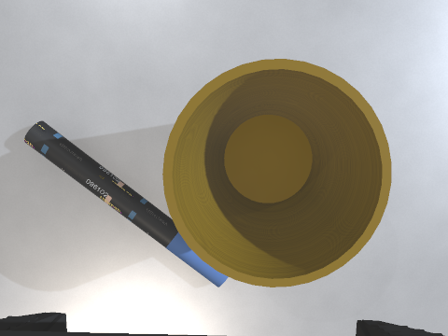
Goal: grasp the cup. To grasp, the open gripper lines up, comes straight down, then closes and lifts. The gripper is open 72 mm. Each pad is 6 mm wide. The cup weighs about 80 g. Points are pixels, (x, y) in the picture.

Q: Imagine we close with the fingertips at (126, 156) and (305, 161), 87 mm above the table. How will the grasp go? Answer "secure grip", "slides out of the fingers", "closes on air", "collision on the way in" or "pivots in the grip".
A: secure grip
